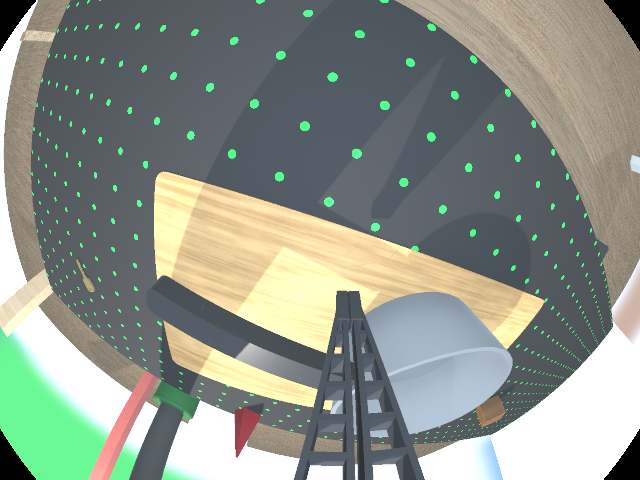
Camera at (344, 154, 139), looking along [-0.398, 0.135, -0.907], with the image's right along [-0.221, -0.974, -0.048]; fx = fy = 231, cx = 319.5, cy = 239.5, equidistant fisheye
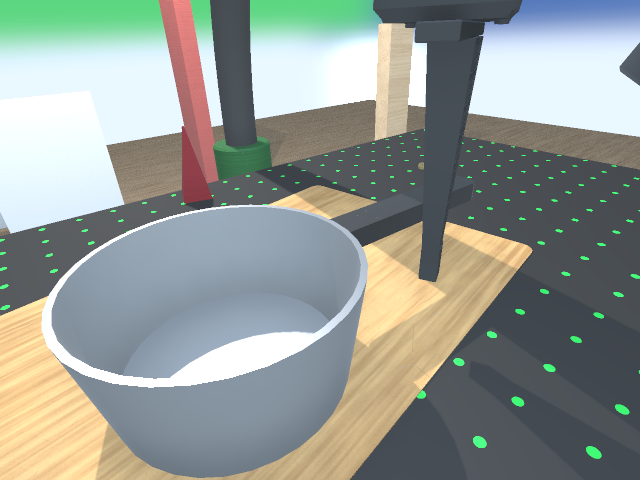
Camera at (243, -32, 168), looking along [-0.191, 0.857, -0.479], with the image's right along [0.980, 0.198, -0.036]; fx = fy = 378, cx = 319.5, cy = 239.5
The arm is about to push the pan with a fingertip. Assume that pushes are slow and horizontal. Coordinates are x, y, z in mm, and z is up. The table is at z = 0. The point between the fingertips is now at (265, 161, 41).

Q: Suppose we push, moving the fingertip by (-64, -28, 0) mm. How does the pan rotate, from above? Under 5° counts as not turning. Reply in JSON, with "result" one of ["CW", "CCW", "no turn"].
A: {"result": "no turn"}
